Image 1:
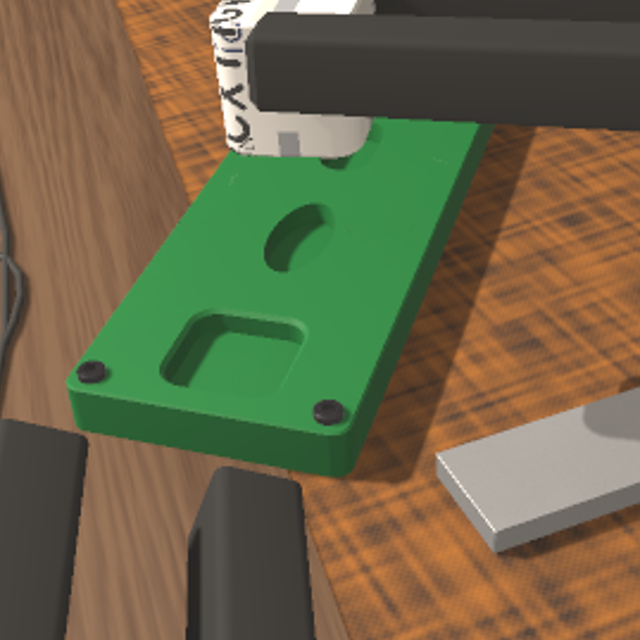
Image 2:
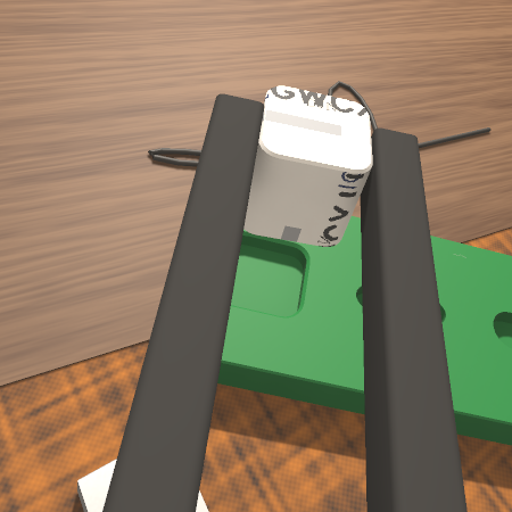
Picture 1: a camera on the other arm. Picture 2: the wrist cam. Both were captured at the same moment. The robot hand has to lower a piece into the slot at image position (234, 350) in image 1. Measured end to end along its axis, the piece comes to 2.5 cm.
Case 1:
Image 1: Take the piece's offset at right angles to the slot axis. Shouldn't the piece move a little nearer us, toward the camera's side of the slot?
No
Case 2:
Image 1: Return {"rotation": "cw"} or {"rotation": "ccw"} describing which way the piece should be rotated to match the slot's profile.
{"rotation": "cw"}
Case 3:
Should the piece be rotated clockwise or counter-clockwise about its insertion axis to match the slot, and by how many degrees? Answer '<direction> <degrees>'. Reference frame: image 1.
clockwise 4
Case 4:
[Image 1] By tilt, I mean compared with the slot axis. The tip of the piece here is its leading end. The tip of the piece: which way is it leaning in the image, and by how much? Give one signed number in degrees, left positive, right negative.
-2°
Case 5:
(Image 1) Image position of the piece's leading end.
(305, 125)
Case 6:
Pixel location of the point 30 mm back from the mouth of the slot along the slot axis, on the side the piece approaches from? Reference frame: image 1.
(221, 237)
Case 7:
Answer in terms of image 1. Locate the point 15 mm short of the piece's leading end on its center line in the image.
(298, 49)
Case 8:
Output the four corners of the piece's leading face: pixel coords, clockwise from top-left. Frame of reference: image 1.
(260, 95), (381, 96), (356, 158), (226, 155)
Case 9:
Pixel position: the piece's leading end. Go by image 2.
(292, 202)
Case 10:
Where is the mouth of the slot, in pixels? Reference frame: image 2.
(264, 272)
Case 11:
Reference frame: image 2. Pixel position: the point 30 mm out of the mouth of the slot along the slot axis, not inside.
(284, 213)
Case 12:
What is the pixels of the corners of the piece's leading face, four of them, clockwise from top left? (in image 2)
(250, 159), (339, 177), (339, 249), (237, 231)
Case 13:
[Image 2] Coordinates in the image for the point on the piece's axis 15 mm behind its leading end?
(307, 158)
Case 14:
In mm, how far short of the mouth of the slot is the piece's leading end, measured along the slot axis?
58.1 mm
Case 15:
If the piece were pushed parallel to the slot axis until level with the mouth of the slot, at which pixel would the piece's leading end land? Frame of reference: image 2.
(248, 328)
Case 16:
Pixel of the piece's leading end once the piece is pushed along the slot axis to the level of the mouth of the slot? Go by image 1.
(320, 366)
